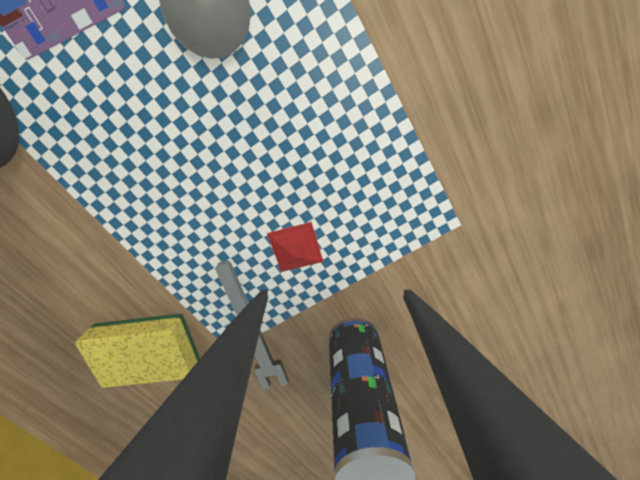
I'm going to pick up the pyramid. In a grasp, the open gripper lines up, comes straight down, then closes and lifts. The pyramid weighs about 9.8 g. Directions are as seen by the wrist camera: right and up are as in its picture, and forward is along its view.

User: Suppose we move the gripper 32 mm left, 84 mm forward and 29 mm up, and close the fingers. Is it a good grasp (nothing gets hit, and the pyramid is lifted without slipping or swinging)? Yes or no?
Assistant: No

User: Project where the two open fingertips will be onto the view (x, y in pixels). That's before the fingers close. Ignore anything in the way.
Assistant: (247, 243) and (340, 243)

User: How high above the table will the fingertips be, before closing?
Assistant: 13 mm

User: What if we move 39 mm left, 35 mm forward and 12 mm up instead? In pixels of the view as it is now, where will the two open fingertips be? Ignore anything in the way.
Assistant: (221, 267) and (335, 267)

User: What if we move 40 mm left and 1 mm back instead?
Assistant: (200, 294) and (336, 293)

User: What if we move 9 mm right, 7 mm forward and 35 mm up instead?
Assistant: (284, 234) and (414, 234)

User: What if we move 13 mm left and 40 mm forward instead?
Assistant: (259, 284) and (370, 284)

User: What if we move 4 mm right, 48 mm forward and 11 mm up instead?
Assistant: (284, 268) and (390, 267)

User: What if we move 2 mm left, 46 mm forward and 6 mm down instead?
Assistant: (276, 291) and (383, 291)

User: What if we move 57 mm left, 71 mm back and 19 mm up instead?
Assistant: (72, 277) and (297, 276)

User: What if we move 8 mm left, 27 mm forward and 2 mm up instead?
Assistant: (263, 283) and (381, 283)
